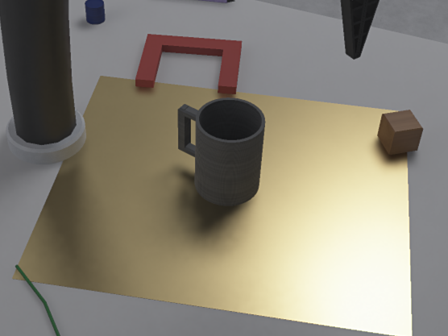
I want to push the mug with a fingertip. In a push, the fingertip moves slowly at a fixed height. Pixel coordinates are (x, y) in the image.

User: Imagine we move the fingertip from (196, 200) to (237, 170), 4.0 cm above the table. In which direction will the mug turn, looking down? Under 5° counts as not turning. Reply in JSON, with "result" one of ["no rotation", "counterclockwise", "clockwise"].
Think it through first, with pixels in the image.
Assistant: In the image, it goes mostly right.
The center of mass is at (223, 153).
The push's line passes below the center of mass.
Pushing right, below the center of mass, turns it counterclockwise.
Answer: {"result": "counterclockwise"}
